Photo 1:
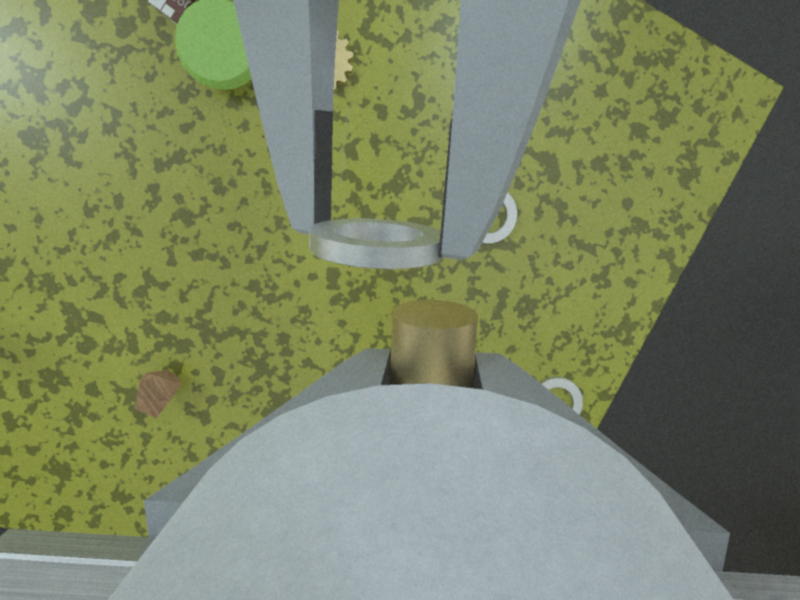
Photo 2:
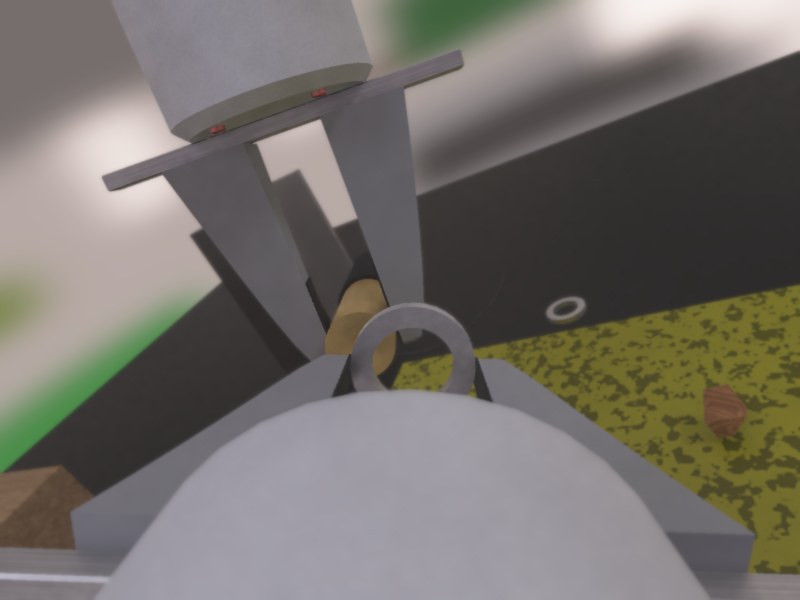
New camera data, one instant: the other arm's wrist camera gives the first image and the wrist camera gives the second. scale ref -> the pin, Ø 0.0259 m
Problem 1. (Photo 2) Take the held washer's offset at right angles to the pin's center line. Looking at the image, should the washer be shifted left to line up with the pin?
Yes

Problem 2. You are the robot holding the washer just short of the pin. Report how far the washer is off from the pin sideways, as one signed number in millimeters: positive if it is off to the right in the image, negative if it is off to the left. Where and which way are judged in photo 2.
+18.7 mm

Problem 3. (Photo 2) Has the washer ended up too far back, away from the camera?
No

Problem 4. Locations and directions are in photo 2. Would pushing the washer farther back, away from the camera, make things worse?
No

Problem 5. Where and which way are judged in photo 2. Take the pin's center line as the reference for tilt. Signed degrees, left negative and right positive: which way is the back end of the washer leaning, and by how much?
-2.6°
